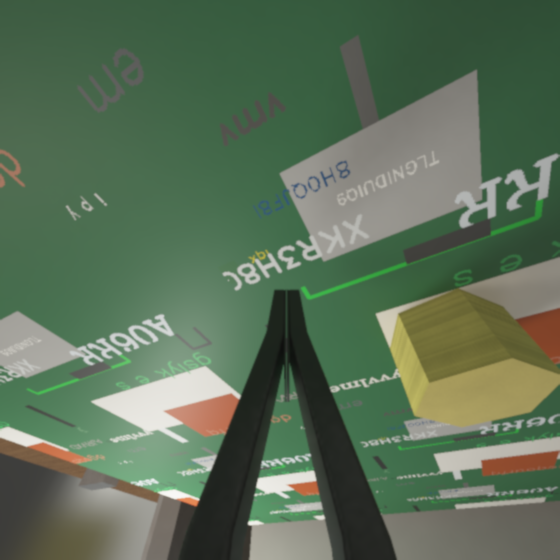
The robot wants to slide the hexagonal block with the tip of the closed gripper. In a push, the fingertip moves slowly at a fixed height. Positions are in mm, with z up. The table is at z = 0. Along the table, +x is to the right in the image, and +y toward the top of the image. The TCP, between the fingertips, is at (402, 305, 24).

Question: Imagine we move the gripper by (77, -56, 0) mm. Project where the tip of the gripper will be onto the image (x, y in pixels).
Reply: (422, 378)

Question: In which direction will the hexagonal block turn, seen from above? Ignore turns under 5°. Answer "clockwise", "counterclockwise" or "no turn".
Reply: counterclockwise

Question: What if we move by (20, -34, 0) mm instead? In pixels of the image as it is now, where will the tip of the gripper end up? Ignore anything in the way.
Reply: (324, 353)

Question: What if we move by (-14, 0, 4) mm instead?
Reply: (253, 312)
